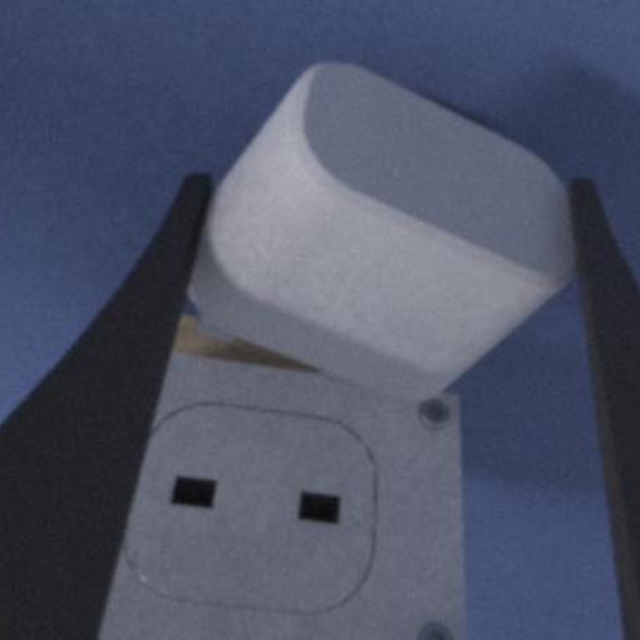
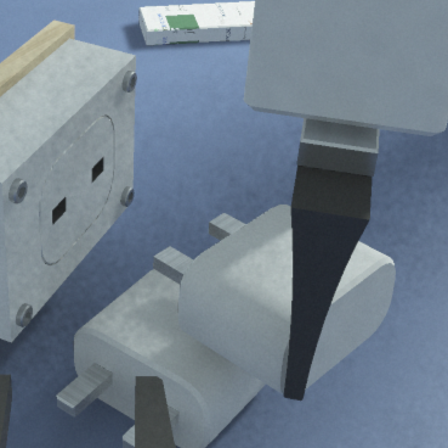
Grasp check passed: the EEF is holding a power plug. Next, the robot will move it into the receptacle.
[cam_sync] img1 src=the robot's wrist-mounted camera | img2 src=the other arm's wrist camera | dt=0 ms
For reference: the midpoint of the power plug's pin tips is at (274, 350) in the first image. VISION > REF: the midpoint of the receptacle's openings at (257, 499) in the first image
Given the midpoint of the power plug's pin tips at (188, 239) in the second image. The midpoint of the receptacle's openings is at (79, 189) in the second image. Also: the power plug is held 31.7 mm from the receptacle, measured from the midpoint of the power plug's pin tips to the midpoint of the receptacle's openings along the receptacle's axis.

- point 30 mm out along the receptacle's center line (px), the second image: (178, 220)
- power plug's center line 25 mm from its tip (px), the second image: (260, 280)
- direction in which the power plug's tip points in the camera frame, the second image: [-0.71, -0.38, 0.59]
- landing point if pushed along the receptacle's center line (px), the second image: (84, 206)
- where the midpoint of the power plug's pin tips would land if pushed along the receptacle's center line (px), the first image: (246, 454)

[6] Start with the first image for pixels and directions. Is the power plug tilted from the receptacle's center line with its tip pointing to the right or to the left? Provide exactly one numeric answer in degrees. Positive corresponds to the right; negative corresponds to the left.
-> -18

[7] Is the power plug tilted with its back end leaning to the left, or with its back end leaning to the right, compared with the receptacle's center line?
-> right

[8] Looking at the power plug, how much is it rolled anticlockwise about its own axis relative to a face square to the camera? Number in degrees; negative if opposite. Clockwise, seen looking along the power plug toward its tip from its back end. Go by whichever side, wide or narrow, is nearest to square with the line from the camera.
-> +29

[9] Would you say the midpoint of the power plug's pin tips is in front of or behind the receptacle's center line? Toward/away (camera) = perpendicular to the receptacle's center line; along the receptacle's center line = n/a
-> behind

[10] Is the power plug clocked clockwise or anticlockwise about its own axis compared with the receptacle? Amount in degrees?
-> 1° clockwise

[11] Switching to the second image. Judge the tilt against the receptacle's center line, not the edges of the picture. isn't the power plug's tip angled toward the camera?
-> no

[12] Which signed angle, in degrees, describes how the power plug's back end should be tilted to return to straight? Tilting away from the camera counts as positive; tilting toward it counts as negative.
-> +15°
